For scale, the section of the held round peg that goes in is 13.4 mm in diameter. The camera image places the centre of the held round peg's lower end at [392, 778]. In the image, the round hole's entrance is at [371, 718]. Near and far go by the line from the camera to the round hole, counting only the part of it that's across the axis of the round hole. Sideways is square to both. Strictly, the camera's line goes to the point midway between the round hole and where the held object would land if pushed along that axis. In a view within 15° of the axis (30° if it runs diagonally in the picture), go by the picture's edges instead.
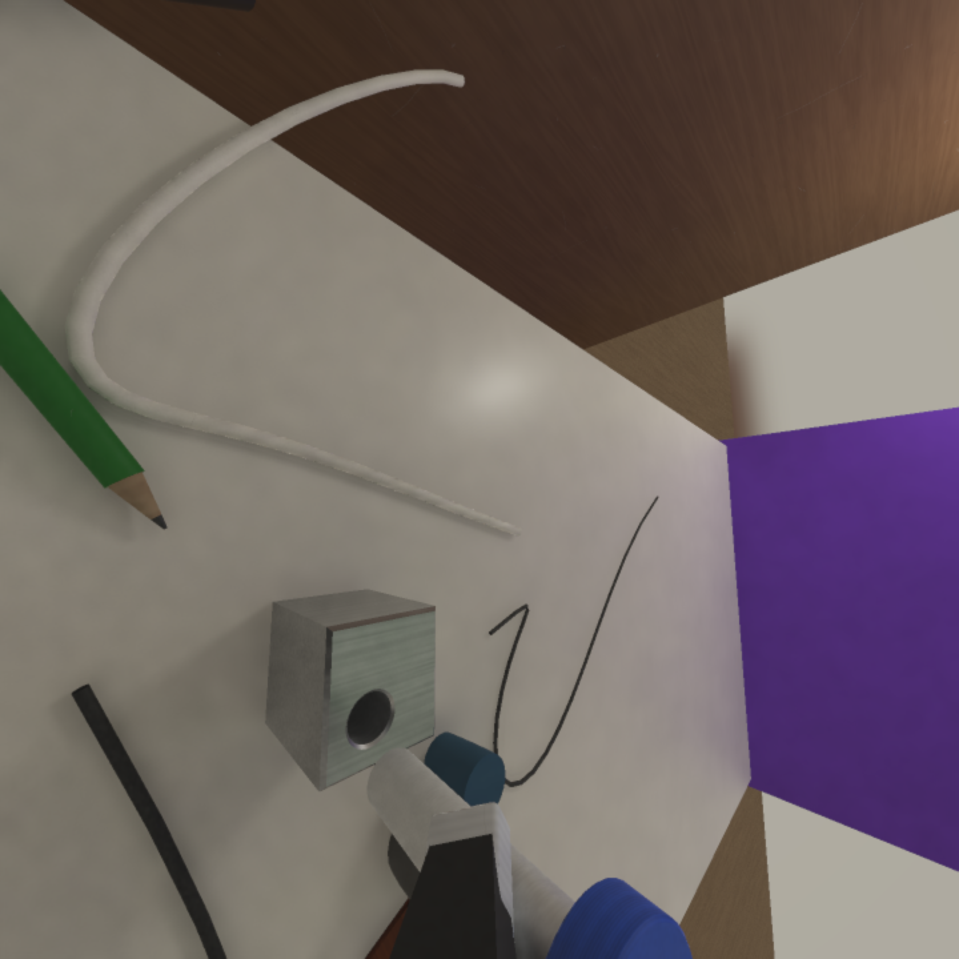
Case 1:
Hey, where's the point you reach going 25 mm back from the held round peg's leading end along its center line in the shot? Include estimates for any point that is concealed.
[445, 837]
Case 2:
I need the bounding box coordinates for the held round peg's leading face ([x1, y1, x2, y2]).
[367, 747, 415, 810]
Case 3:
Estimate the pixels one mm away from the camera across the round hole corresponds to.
2.7
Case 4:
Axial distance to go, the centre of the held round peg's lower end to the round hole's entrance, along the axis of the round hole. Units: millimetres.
19.8 mm
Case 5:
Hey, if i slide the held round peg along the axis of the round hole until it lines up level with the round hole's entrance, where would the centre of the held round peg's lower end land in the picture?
[356, 745]
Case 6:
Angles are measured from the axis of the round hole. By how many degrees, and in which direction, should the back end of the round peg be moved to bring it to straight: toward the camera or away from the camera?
7°, away from the camera
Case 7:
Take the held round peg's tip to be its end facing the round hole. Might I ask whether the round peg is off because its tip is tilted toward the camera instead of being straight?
No
